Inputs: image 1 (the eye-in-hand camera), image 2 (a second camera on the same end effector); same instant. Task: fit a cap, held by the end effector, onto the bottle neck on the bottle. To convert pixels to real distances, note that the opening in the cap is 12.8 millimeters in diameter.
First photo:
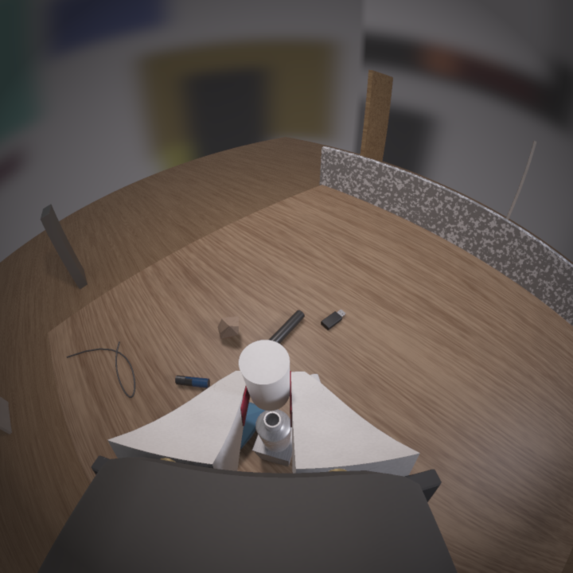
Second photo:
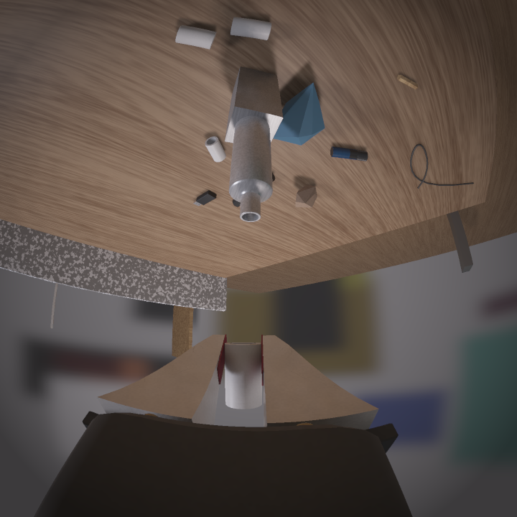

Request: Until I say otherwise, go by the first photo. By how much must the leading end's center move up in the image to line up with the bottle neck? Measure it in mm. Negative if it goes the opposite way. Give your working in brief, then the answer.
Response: Leading end at [270, 392], bottle neck at [272, 419]
Gap along the axis ≈ 69.4 mm
Pushed straight on, it lands at [275, 427]
Its miss has a component of 8.3 px down in the image
Scale that way ≈ 1.35 px/mm
Offset = 8.3 / 1.35 = 6.1 mm
So: 6.1
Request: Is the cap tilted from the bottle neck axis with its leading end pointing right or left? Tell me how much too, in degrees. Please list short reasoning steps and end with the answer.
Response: Leading end at [270, 392]
30 mm back along its center line: [264, 361]
If it were straight, that would be at [265, 361]
The difference has a component of 1.2 px left
At about 2.95 px/mm, that's 1.2 / 2.95 = 0.4 mm
Its rear end leans asin(0.4 / 30) = 1° that way, so its leading end points right
So: right, 1°
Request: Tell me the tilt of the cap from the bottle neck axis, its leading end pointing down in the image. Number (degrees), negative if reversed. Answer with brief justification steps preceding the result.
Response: Leading end at [270, 392]
30 mm back along its center line: [264, 361]
If it were straight, that would be at [265, 361]
The difference has a component of 0.1 px down in the image
At about 2.58 px/mm, that's 0.1 / 2.58 = 0.0 mm
Its rear end leans asin(0.0 / 30) = 0° that way
So: 0
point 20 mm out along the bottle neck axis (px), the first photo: [270, 411]
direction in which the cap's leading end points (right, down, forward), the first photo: [0.01, 0.71, 0.71]
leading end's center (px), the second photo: [243, 343]
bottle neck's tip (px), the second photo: [250, 217]
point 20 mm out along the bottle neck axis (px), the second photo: [249, 249]
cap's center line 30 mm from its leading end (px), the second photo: [243, 403]
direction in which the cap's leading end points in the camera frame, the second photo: [-0.01, -0.95, 0.32]
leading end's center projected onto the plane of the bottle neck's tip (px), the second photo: [245, 212]
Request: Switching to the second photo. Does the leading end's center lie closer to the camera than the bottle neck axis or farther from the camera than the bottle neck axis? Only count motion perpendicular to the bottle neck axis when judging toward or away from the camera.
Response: closer
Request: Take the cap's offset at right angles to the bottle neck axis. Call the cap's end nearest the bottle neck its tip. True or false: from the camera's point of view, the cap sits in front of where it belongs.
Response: True
